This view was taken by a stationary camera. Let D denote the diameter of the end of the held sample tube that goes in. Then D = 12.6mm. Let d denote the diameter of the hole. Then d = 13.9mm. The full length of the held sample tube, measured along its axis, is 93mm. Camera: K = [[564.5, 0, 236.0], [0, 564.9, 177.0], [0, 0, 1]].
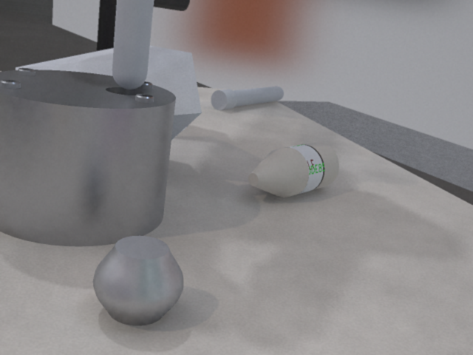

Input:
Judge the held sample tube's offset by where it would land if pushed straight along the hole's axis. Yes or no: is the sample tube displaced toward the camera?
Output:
No
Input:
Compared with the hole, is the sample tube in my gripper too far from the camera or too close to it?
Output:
It's too far from the camera.
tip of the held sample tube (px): (128, 88)
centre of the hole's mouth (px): (125, 91)
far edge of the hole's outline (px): (125, 87)
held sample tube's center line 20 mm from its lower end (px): (132, 33)
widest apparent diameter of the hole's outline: 39 px
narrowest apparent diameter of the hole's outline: 7 px
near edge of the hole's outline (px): (124, 94)
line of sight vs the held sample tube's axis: 79.9°
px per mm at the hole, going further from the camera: 0.5
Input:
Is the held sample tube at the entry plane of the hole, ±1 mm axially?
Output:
yes
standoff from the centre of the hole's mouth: 0.2 mm
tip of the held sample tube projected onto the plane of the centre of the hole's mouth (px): (128, 89)
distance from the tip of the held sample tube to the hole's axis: 5.2 mm
